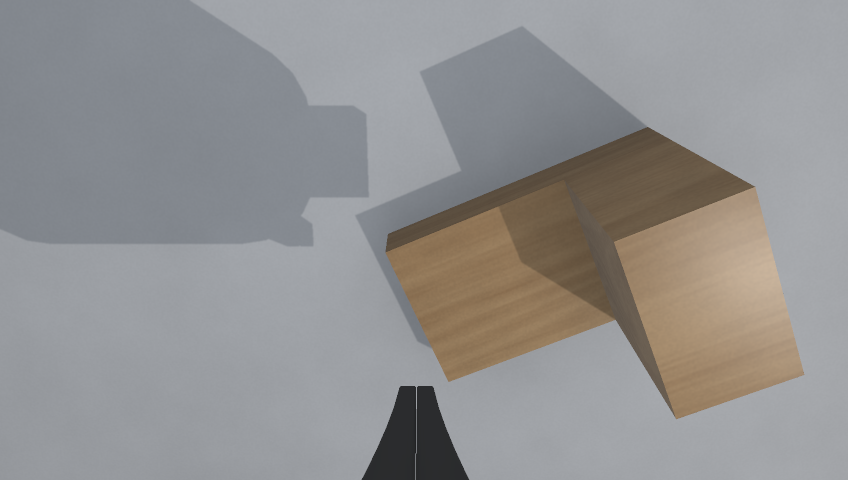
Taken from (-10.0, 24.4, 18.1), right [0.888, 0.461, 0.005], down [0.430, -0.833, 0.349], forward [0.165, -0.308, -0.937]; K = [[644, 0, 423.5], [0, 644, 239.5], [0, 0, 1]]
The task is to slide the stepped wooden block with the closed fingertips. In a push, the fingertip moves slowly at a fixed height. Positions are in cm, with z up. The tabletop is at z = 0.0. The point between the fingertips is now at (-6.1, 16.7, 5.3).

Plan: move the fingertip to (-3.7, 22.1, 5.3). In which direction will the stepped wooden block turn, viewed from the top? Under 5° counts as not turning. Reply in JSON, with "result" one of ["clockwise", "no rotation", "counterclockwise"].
{"result": "clockwise"}

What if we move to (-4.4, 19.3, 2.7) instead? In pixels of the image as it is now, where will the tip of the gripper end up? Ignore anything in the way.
(520, 288)

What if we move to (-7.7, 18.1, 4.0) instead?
(385, 293)
